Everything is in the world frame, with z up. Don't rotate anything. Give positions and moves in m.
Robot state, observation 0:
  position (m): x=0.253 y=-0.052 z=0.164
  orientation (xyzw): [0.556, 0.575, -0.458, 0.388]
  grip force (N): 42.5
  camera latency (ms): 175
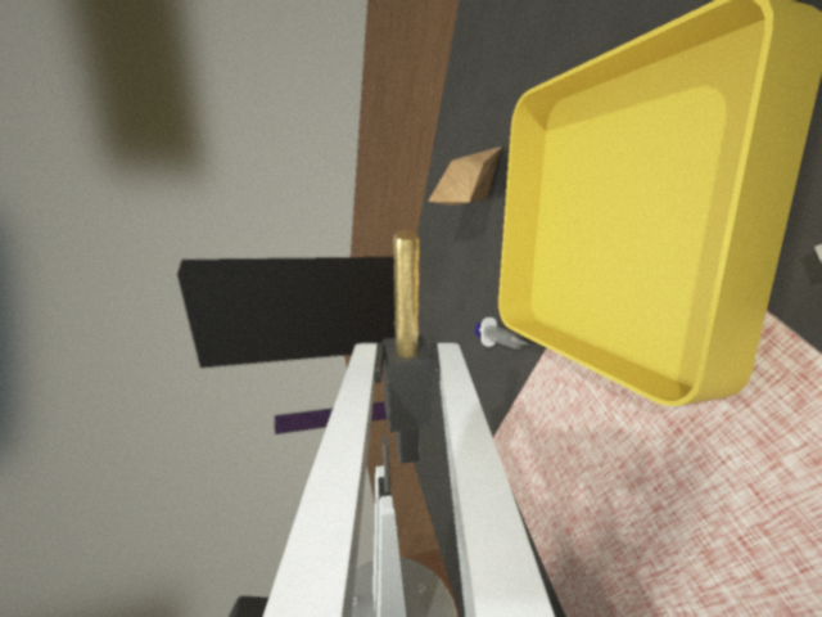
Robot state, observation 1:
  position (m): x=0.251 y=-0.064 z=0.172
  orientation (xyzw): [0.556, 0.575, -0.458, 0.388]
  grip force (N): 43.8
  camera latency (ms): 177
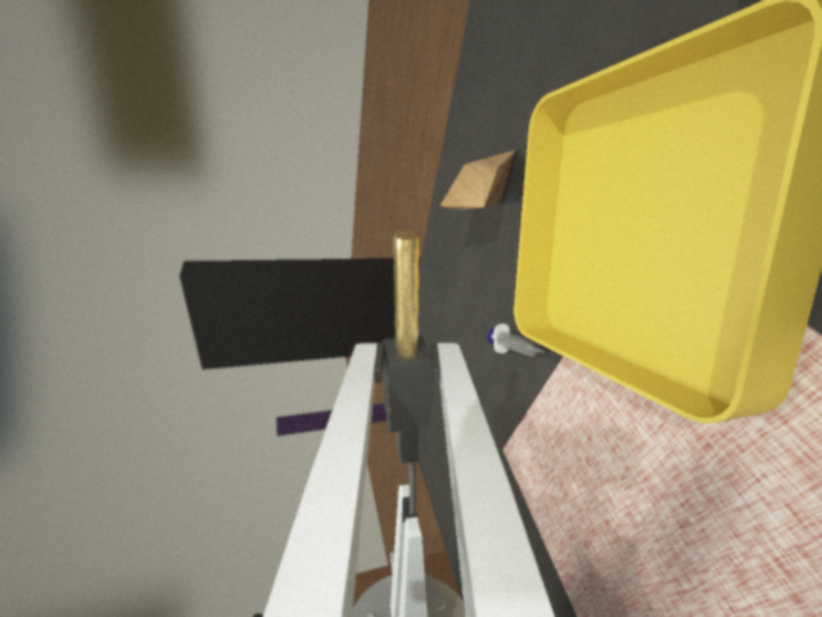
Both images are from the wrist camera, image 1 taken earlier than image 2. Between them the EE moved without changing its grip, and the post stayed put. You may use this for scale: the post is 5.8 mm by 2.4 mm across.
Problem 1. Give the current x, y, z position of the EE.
x=0.251 y=-0.064 z=0.172
